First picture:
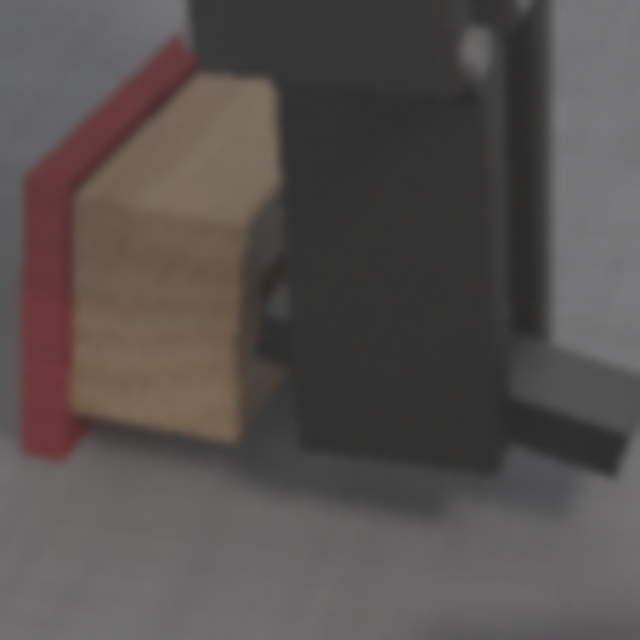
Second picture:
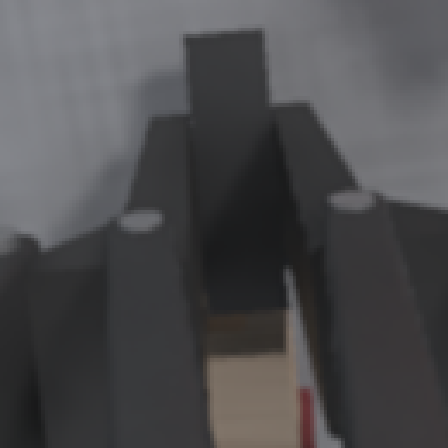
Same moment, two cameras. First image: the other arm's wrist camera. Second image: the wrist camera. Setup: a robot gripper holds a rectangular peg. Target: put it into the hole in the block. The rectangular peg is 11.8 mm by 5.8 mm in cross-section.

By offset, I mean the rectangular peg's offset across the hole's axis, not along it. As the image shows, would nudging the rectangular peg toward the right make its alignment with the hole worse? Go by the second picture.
Yes

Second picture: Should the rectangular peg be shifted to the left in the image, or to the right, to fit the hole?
It should be shifted to the left.

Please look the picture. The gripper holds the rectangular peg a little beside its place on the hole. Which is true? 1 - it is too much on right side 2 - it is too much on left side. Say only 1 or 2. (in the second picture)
1

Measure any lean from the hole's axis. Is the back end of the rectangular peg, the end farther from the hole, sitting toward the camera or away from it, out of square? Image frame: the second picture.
Away from it

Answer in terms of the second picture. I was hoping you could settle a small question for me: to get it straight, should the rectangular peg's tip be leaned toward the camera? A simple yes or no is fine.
No

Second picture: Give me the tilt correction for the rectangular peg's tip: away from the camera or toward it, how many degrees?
Away from the camera, 9.4°
